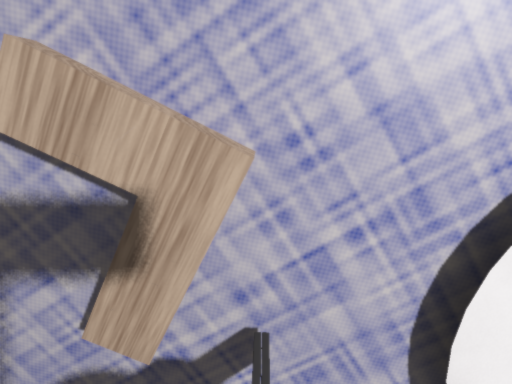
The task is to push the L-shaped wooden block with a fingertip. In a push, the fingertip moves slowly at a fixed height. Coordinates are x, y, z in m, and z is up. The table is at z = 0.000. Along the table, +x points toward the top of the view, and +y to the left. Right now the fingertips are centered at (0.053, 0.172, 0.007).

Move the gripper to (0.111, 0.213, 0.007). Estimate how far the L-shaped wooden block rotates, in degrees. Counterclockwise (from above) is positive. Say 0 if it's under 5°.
0
